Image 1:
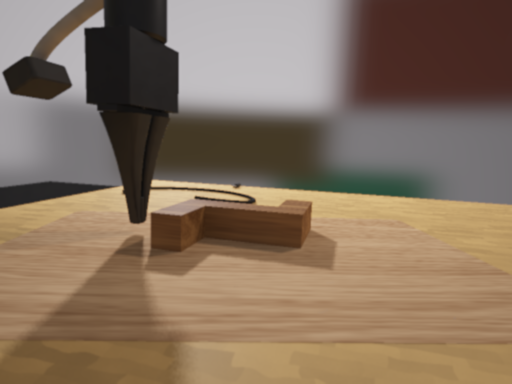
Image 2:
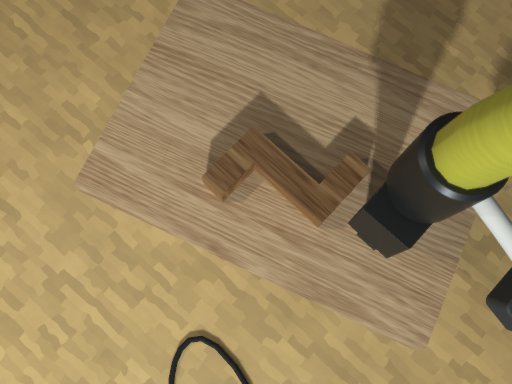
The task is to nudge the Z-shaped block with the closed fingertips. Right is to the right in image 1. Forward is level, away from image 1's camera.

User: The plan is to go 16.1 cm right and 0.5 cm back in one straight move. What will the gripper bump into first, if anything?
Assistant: The Z-shaped block
